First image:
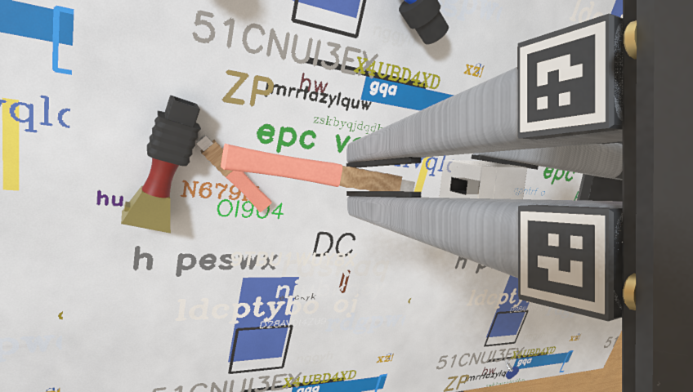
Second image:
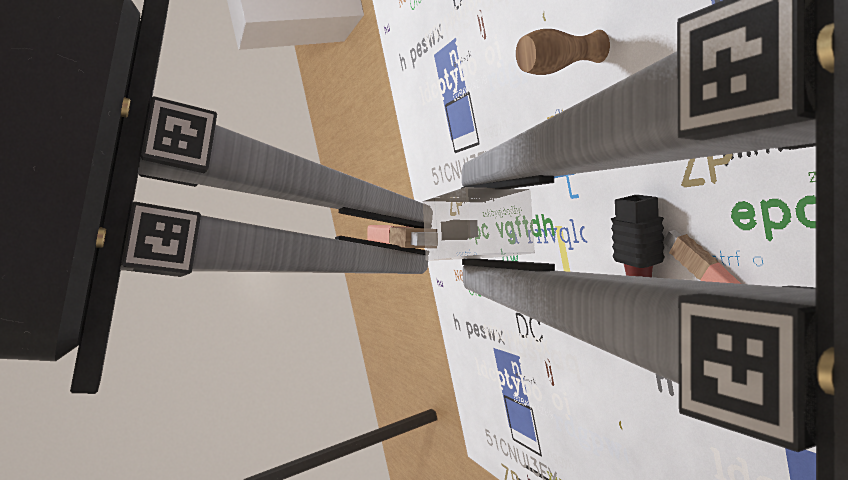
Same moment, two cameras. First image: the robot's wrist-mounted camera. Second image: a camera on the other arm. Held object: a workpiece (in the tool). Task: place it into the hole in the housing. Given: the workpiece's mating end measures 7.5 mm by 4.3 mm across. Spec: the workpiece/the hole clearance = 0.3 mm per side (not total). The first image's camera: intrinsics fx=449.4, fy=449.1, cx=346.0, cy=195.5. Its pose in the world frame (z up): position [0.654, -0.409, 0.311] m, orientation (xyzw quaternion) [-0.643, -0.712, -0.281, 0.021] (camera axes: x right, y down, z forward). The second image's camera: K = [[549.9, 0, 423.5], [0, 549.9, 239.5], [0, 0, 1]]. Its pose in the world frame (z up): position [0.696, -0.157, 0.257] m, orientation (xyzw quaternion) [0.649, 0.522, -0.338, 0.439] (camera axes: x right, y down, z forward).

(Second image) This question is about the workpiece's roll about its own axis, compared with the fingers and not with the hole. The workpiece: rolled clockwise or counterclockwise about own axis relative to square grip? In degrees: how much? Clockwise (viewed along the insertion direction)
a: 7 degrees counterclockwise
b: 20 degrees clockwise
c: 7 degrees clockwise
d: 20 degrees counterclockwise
c
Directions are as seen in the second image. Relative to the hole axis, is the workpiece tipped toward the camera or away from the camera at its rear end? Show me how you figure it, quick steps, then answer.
Tip at (427, 239)
50 mm back along its center line: (387, 234)
If it were straight, that would be at (370, 250)
The difference has a component of 18.7 px away from the camera
At about 2.25 px/mm, that's 18.7 / 2.25 = 8.3 mm
Its rear end leans asin(8.3 / 50) = 10° that way, so its tip points toward the camera
So: away
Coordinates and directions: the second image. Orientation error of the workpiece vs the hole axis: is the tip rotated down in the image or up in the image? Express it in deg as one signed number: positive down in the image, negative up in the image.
+6
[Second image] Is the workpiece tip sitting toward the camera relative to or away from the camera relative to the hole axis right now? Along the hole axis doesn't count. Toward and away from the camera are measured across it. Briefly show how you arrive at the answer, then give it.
The second image: tip at (427, 239), hole at (454, 230)
The first image: tip at (408, 186), hole at (458, 185)
Let g be the gap along the axis, d the offset away from the second image's camera, and s the offset downward in the second image
s ≈ 0.9 mm
In the second image it looks 9.0 mm out along the axis: 0.52 g - 0.86 d = 9.0
In the first image it looks 16.8 mm out along the axis: 0.72 g + 0.66 d + 0.23 s = 16.8
Solving: g = 21.0 mm, d = 2.2 mm
So: away
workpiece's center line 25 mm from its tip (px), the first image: (343, 175)
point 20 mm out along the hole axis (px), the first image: (415, 186)
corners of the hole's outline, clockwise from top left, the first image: (451, 177), (467, 181), (465, 194), (450, 190)
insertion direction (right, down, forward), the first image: [0.87, -0.02, 0.50]
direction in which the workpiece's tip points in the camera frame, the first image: [0.91, 0.13, 0.39]
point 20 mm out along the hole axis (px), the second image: (422, 237)
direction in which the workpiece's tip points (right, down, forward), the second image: [0.32, 0.04, -0.95]
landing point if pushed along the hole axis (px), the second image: (460, 232)
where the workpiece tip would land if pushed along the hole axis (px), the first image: (454, 186)
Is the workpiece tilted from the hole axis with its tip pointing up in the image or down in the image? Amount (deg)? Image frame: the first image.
9 degrees down
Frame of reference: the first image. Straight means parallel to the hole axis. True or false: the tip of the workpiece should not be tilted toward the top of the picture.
False
